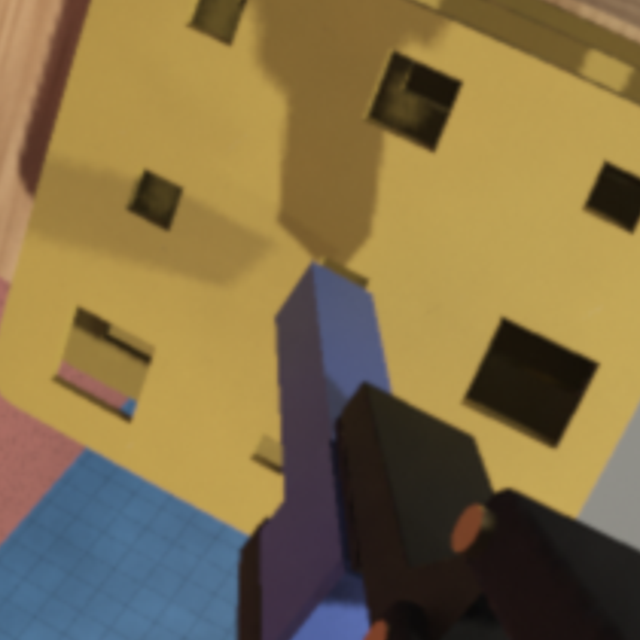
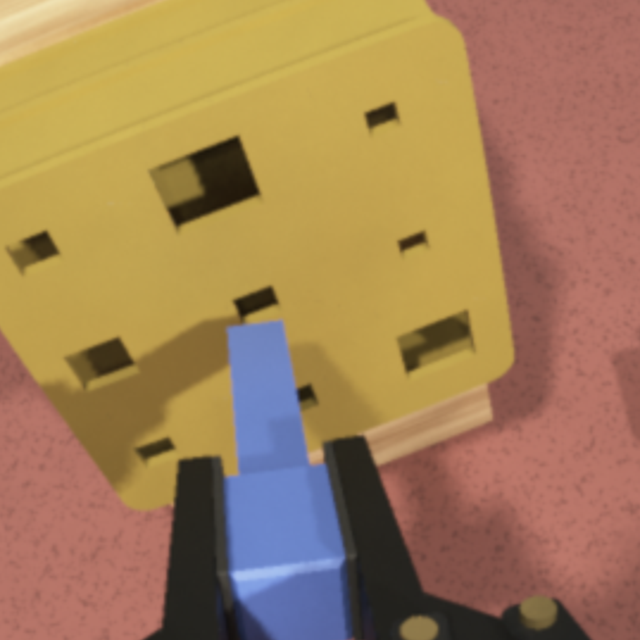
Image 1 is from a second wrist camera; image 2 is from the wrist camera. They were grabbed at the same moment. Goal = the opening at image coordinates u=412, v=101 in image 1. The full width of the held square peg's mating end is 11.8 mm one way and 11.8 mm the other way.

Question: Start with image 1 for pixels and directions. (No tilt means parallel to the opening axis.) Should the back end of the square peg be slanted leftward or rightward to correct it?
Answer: It should be slanted leftward.
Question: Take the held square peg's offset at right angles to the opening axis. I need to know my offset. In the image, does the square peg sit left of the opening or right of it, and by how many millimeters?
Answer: Left of it, 11.2 mm
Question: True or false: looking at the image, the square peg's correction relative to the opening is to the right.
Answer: True
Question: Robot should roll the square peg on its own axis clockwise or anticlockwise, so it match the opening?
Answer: anticlockwise
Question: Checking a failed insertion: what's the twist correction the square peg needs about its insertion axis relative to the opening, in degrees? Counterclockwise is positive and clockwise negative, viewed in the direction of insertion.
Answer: 12°
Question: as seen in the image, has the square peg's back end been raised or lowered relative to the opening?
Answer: it's been lowered.
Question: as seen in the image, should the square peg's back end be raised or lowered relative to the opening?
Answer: it should be raised.
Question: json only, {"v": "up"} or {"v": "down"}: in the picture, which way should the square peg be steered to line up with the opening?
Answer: {"v": "up"}
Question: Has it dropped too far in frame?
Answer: Yes
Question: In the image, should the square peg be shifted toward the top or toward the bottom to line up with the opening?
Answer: Toward the top
